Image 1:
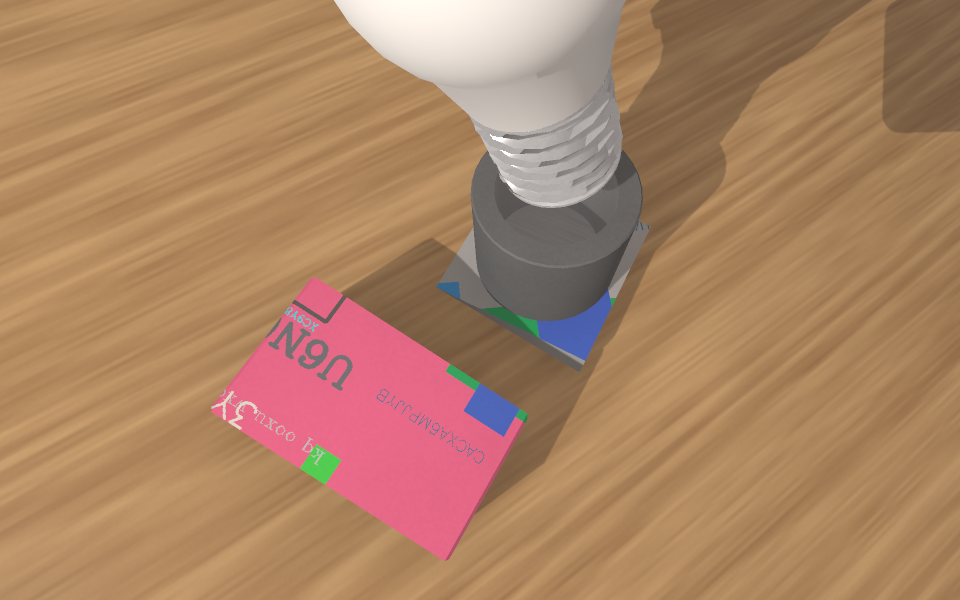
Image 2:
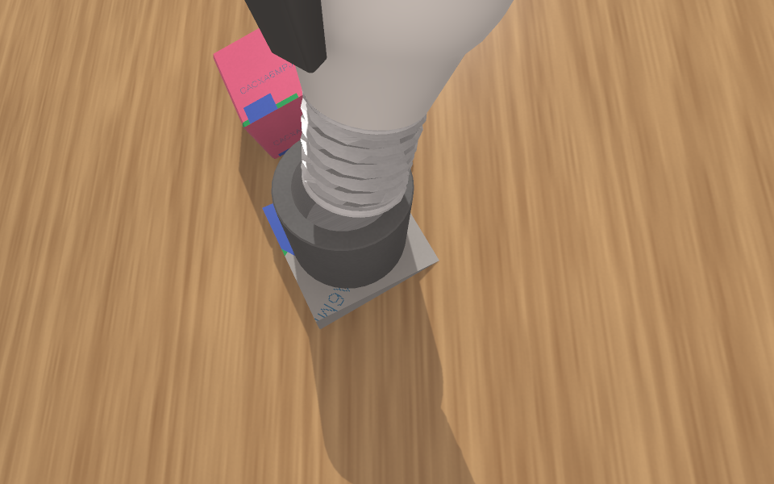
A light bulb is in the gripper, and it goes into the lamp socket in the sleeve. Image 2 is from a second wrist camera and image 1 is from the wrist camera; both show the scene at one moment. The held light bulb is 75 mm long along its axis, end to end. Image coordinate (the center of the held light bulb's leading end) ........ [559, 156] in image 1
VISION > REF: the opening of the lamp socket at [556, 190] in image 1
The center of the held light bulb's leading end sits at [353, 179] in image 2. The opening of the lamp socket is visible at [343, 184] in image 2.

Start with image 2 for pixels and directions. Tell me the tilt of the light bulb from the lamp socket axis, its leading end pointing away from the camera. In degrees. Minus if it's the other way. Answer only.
-13
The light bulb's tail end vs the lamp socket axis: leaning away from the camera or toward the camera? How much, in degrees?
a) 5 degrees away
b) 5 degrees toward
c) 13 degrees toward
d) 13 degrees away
d
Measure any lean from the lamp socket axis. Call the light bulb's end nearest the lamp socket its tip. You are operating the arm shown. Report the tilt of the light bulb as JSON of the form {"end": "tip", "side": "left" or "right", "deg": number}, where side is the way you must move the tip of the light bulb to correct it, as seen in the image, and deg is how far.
{"end": "tip", "side": "right", "deg": 9}
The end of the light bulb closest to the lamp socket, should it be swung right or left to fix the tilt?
It should be swung right.
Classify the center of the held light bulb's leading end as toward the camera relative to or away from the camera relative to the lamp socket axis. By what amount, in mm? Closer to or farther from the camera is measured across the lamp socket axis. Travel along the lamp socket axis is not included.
toward, 2.8 mm
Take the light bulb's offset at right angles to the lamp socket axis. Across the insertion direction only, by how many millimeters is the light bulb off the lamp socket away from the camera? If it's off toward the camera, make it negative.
-2.8 mm
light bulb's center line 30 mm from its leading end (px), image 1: [525, 47]
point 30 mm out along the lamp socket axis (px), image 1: [573, 87]
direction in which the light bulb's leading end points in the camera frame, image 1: [0.31, 0.34, 0.89]
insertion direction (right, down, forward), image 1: [0.03, 0.38, 0.92]
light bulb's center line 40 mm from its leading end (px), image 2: [378, 16]
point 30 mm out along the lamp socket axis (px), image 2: [333, 106]
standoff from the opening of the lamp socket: 6.4 mm
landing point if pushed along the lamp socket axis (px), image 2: [354, 192]
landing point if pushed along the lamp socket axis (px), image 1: [556, 174]
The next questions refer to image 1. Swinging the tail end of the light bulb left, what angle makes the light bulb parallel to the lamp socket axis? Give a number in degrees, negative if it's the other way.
-16
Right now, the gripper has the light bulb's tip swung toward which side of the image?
Right
